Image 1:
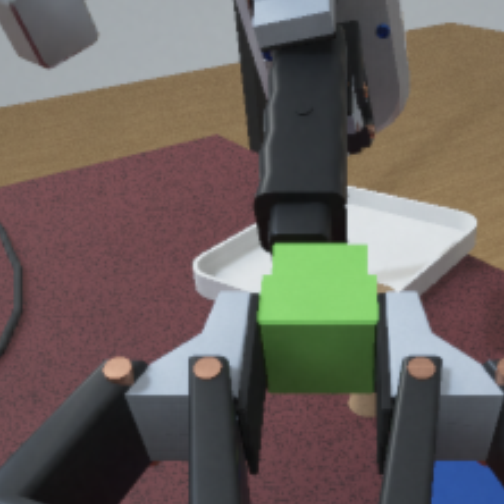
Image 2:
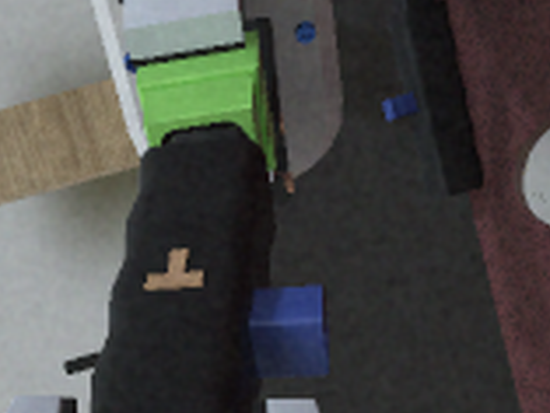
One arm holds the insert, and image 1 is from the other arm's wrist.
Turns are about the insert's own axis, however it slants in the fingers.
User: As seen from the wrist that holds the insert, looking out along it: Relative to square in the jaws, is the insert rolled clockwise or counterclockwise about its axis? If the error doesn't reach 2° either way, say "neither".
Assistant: counterclockwise

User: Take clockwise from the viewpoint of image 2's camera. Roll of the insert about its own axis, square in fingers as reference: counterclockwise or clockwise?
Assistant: counterclockwise

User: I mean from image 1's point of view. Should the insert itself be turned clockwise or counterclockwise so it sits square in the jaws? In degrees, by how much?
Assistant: counterclockwise, 10°

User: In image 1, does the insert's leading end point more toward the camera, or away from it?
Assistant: toward

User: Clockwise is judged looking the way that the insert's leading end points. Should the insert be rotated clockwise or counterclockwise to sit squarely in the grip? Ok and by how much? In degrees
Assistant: clockwise, 10°
